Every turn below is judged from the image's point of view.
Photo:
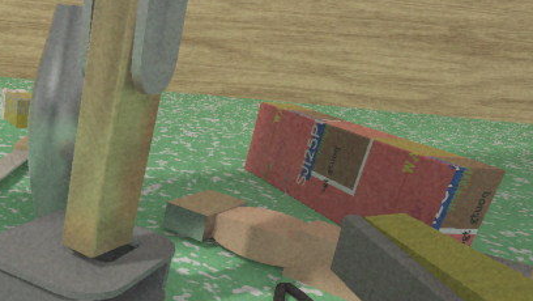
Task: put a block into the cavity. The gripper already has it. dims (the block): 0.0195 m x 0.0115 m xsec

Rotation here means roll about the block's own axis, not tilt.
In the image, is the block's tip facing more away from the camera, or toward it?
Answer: away

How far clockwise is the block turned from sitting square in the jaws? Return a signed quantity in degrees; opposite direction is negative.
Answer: 0.0

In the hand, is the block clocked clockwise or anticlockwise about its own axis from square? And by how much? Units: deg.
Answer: 0.0 degrees
